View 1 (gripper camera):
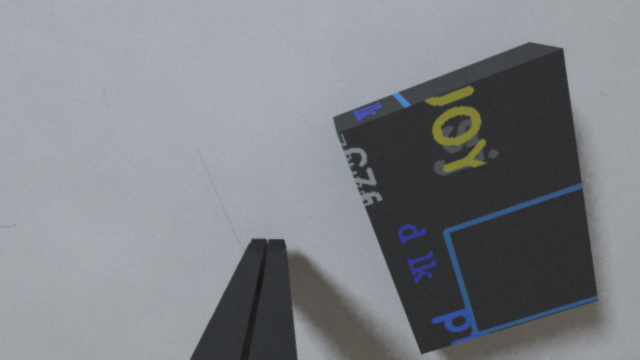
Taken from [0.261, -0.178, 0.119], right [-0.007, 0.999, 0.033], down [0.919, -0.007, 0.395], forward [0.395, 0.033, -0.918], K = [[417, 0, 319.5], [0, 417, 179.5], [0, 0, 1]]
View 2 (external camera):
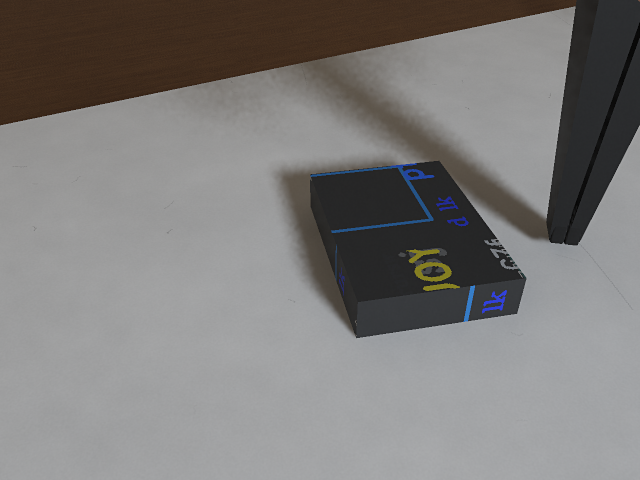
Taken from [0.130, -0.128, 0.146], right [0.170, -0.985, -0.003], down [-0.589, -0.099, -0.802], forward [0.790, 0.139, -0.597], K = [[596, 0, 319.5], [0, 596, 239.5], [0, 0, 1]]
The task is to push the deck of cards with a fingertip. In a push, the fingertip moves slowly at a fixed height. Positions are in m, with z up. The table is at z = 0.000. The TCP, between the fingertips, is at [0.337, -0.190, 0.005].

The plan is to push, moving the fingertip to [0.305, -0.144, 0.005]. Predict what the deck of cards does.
It slides, and turns clockwise by about 30° (seen from above).

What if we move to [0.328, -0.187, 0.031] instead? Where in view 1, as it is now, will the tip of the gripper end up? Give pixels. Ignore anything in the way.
[272, 281]
